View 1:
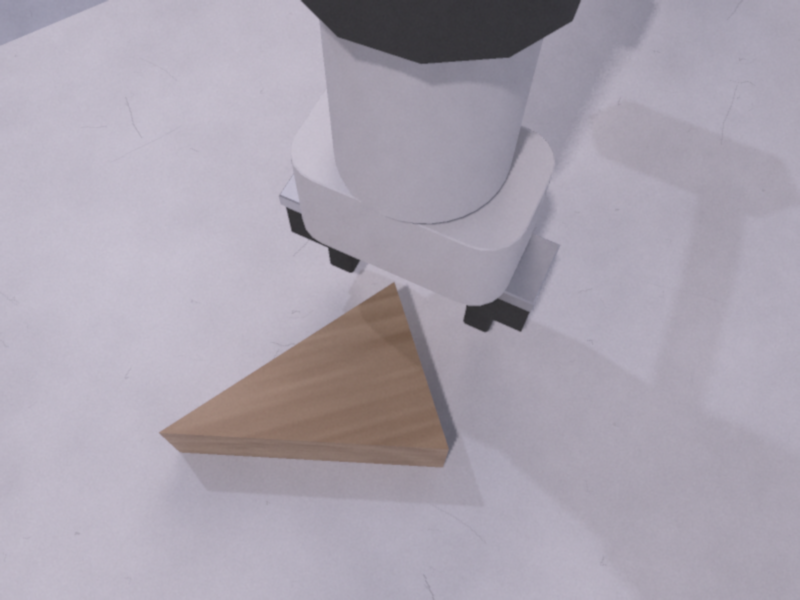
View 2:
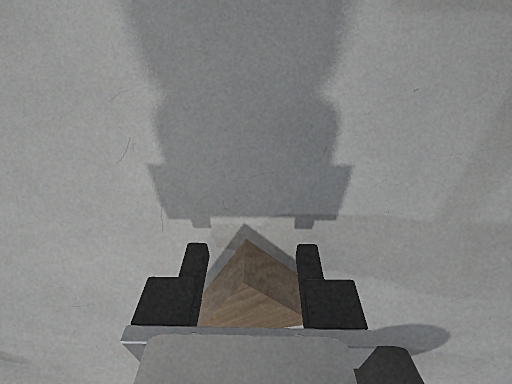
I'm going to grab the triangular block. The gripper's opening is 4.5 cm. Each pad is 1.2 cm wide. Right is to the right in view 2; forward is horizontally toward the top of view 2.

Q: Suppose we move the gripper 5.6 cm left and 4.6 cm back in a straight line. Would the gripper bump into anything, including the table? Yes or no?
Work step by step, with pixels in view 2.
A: Path of the gripper's tip: (252, 249) to (165, 291)
Height above the table: 1.3 cm to 1.3 cm
After 2.1 cm, a finger hits the triangular block at (266, 295).
Answer: Yes
